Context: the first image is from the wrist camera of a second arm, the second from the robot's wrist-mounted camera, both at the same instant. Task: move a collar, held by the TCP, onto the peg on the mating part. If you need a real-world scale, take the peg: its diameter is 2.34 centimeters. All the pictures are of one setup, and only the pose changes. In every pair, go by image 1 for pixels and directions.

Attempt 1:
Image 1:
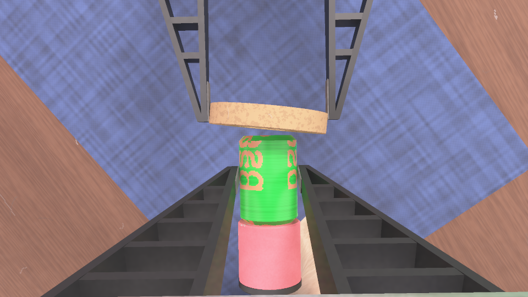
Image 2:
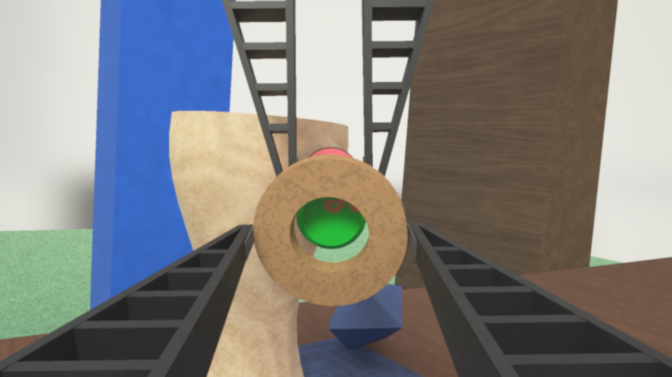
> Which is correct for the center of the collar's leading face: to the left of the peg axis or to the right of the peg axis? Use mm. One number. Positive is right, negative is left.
-0.1
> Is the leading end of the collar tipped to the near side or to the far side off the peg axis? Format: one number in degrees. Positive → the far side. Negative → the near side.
1

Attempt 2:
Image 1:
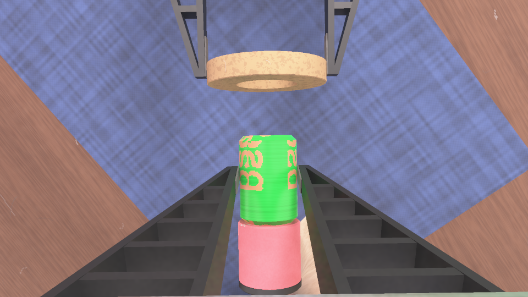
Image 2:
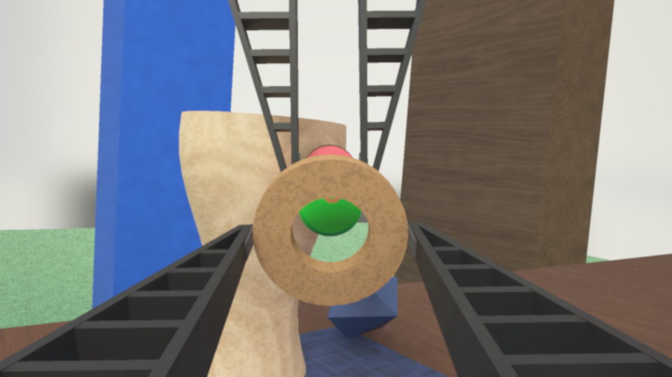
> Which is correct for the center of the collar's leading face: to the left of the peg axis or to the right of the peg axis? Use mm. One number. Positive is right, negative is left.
0.0
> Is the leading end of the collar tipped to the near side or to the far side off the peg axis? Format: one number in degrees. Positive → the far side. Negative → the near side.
0

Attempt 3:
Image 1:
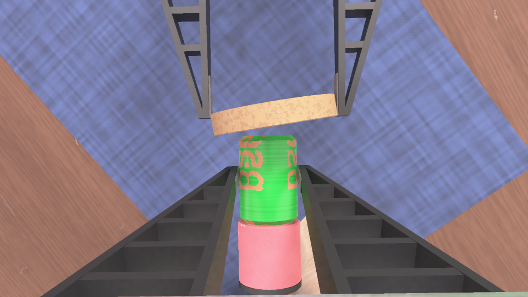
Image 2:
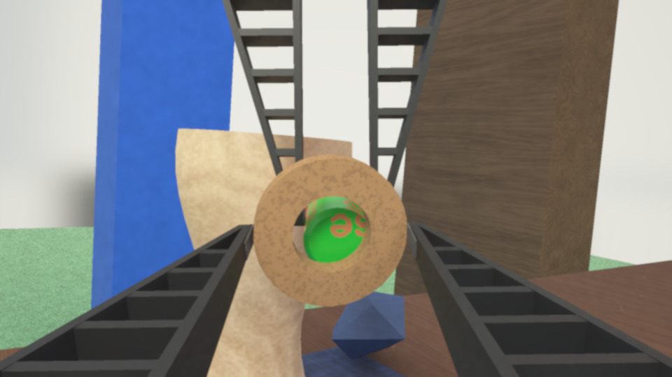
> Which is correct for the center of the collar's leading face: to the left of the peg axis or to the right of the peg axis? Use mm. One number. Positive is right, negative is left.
3.2
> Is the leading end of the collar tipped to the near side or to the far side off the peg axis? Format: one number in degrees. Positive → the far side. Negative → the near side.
2

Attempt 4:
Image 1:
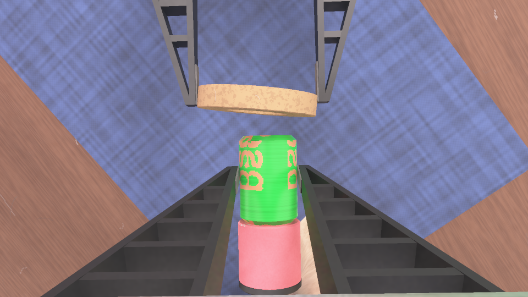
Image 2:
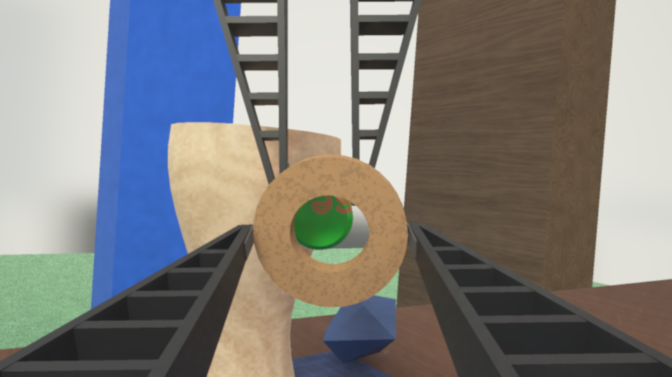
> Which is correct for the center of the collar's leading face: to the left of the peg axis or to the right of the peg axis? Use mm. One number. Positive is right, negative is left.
-4.3
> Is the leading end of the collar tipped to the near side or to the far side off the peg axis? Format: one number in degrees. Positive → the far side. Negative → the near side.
2
